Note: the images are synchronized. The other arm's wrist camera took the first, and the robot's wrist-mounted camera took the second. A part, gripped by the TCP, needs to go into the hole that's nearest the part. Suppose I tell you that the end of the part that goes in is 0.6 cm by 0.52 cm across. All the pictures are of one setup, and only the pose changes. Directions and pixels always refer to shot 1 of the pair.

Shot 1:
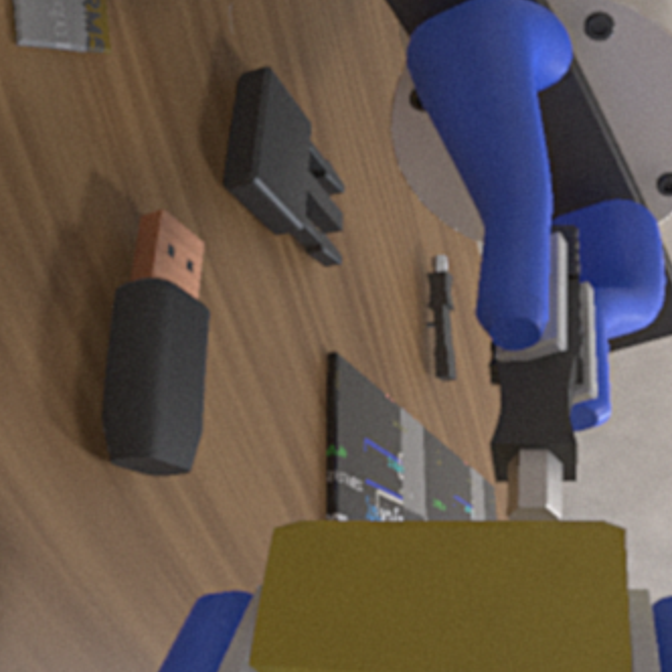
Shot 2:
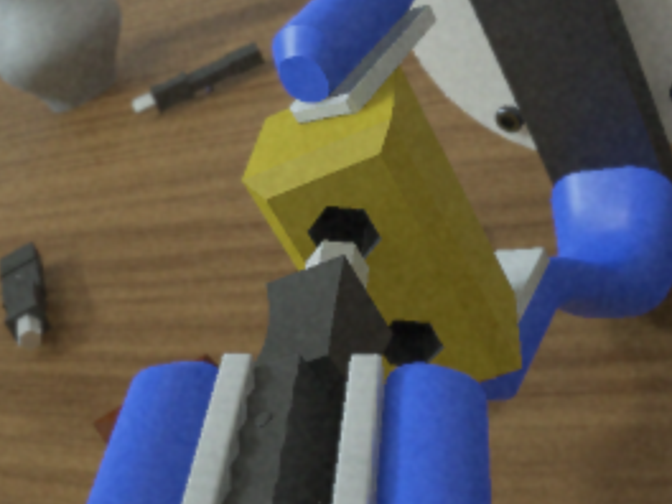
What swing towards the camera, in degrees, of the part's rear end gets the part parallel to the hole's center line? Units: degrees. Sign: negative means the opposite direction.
0
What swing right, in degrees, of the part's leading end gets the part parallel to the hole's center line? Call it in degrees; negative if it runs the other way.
0
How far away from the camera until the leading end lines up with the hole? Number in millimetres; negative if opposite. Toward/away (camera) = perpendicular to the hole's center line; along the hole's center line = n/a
-0.3

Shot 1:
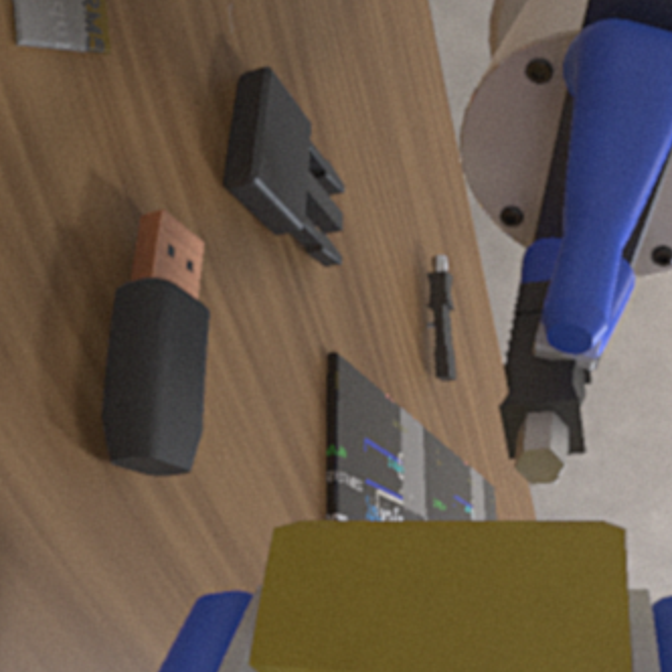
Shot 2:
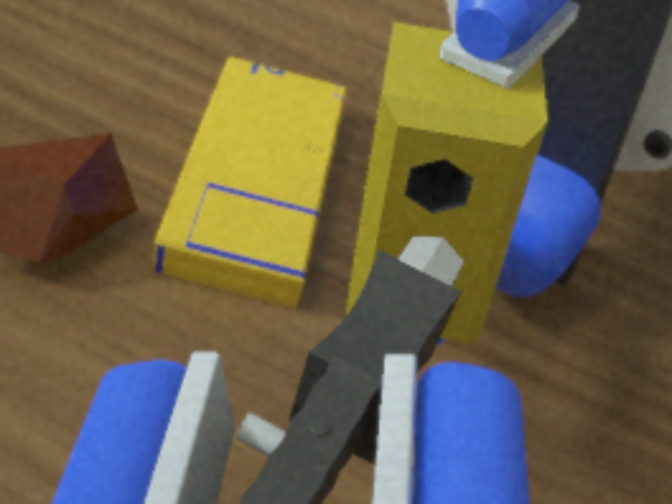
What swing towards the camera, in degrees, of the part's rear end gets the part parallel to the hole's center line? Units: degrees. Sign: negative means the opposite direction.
19
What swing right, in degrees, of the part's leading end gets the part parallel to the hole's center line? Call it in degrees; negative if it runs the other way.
2
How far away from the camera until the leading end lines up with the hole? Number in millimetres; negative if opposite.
0.0

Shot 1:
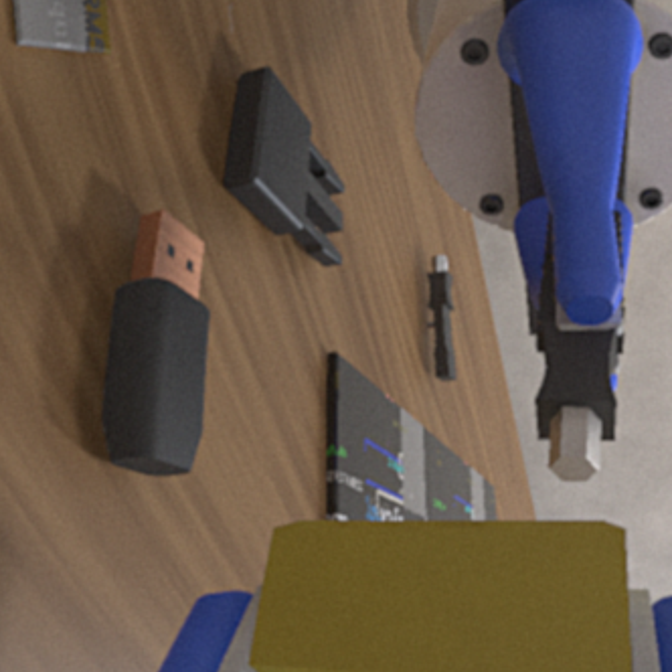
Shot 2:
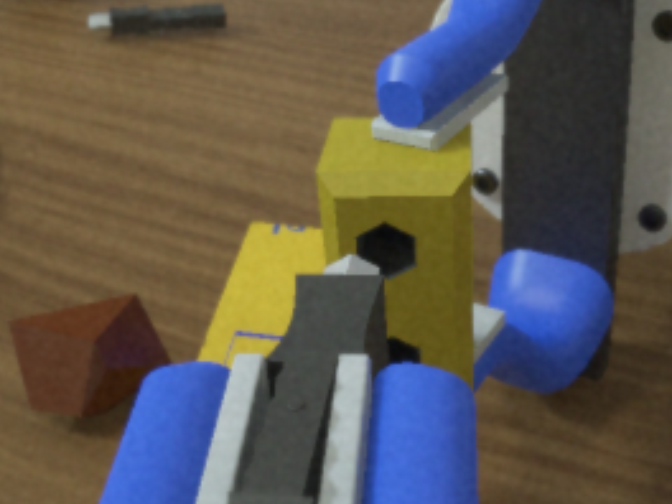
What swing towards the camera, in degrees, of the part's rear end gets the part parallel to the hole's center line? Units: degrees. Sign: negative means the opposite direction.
1
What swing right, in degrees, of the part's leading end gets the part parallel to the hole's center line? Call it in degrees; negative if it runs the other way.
3
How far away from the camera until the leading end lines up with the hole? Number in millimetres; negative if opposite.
-1.9

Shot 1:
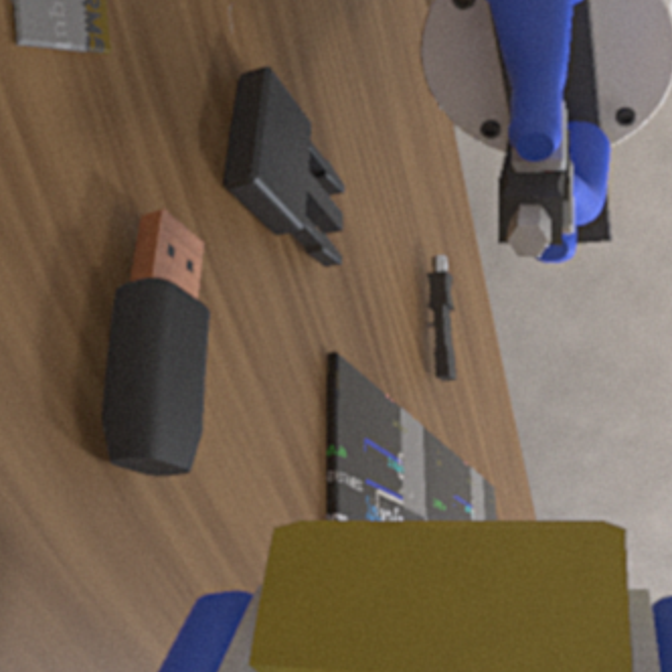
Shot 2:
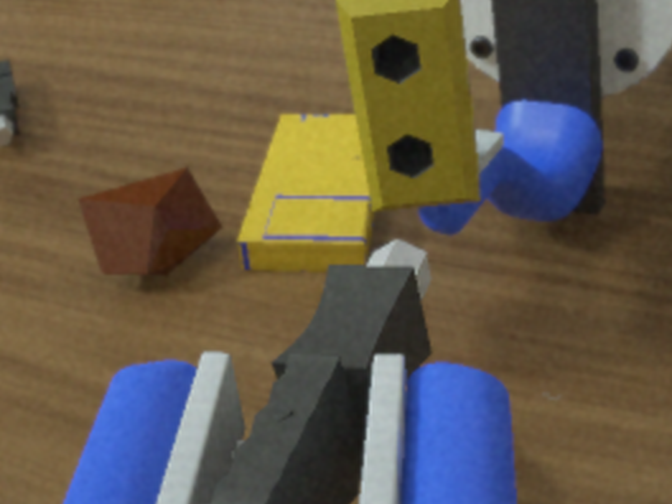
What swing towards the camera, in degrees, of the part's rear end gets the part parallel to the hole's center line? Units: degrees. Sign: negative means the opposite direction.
14
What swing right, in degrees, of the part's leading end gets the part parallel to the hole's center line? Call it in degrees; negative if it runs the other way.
1
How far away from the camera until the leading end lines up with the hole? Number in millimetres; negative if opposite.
2.7

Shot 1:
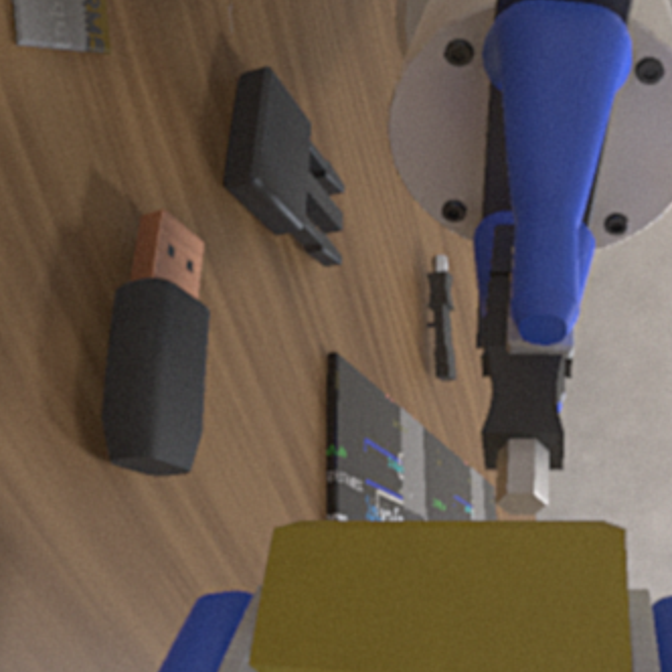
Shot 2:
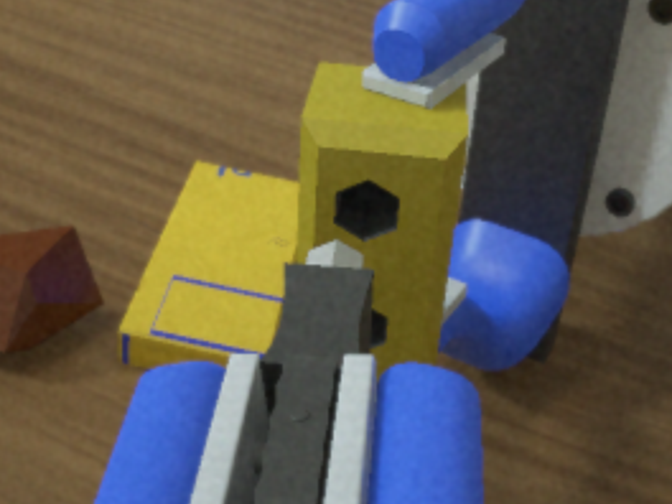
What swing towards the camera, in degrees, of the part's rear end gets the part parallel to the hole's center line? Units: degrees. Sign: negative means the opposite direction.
0
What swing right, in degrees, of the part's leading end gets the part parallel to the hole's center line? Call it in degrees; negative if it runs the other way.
0
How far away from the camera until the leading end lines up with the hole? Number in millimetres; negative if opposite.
-2.4
